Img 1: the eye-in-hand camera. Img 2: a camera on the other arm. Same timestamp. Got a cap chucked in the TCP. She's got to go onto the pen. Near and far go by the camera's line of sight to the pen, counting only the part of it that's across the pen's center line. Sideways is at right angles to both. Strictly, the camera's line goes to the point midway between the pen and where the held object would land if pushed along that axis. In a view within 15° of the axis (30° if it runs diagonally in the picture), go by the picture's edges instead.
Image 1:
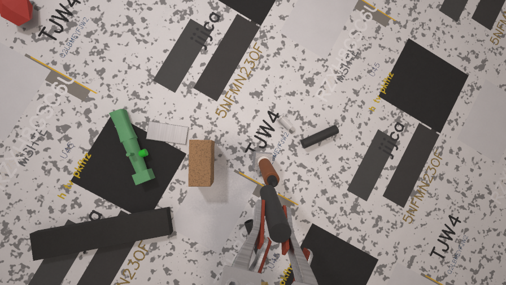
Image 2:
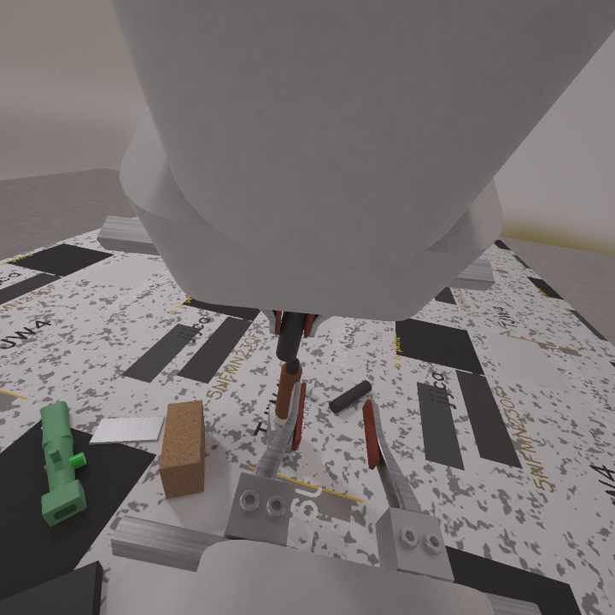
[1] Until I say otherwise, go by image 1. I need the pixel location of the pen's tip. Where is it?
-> (274, 184)
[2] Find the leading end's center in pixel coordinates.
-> (267, 191)
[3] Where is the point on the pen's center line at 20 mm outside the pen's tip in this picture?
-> (278, 195)
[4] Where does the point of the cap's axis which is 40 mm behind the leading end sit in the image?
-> (277, 223)
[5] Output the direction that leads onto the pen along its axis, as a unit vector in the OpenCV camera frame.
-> [-0.06, -0.15, 0.99]
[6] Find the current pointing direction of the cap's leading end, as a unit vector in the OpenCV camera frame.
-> [-0.07, -0.23, 0.97]
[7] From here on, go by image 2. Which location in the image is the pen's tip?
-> (294, 357)
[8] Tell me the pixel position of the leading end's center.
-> (286, 353)
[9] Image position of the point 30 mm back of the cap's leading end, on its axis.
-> (294, 318)
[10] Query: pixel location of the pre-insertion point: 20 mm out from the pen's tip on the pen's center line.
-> (298, 334)
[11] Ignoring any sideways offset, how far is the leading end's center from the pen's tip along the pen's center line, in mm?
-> 8 mm
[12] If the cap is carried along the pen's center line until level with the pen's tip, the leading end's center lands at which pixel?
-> (285, 361)
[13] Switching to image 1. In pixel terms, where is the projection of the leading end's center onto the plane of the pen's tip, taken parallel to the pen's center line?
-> (266, 188)
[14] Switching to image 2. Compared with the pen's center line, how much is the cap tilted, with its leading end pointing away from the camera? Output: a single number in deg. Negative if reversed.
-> 3.9
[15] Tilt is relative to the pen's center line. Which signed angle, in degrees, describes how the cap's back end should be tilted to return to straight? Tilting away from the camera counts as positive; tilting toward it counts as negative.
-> +3.9°
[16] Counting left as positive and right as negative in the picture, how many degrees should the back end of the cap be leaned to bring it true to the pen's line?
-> 2.1°
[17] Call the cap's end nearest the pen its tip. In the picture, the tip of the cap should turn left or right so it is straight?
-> right
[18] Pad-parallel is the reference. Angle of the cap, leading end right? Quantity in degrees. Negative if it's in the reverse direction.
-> -3.3
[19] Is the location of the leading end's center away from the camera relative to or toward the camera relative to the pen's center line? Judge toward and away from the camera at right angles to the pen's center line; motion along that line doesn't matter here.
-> Toward
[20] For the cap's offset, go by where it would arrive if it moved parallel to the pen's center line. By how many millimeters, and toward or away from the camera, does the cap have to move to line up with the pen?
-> 5 mm away from the camera.
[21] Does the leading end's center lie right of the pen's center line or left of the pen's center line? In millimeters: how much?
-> Left, 5 mm
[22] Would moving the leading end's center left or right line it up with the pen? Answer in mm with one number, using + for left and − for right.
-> -5
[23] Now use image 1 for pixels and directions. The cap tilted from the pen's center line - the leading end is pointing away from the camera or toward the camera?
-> Toward
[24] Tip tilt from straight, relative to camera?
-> 4.3° toward the camera.
